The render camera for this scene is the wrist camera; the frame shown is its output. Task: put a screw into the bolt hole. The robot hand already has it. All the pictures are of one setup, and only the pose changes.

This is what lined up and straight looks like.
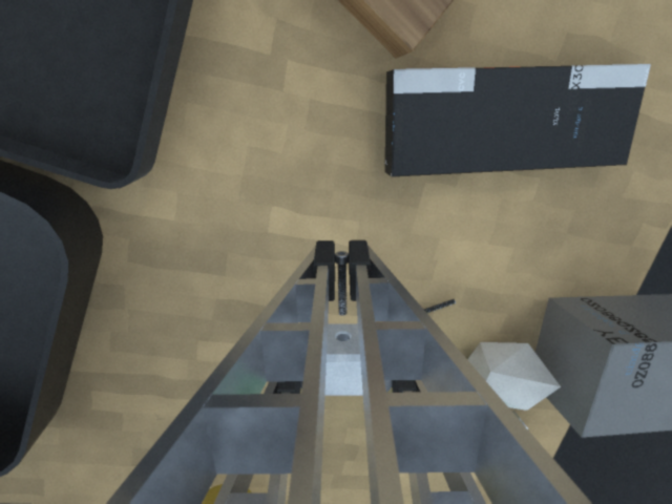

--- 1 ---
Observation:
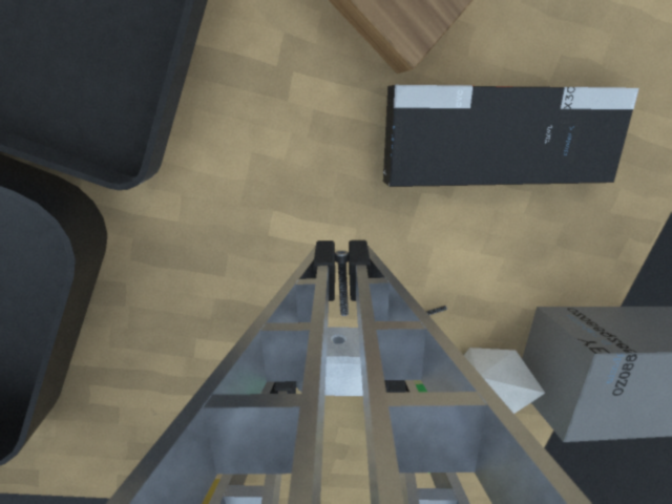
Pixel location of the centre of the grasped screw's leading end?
(344, 314)

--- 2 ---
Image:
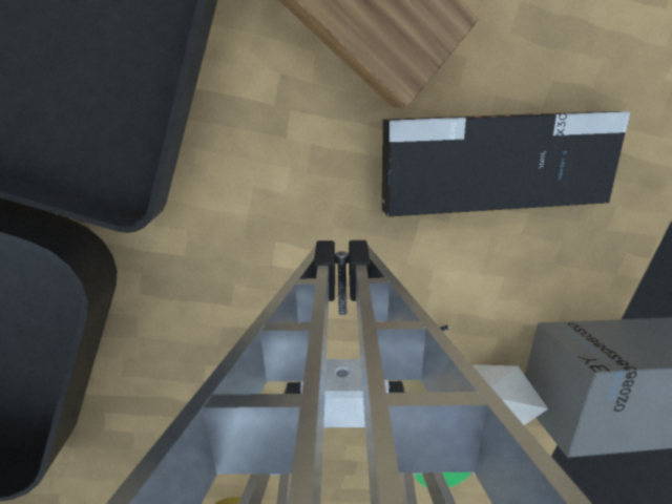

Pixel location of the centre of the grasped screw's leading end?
(342, 313)

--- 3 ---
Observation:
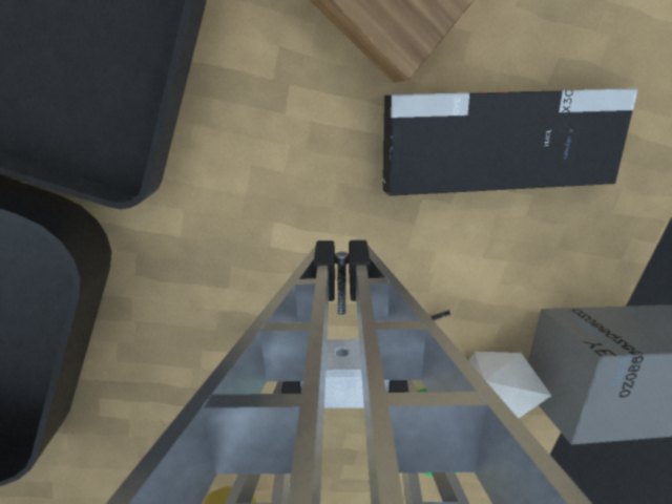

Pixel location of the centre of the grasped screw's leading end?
(341, 313)

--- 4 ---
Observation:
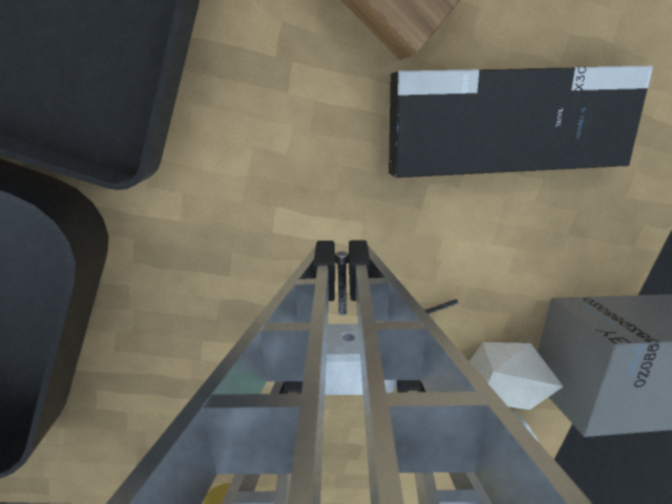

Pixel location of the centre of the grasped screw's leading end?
(342, 313)
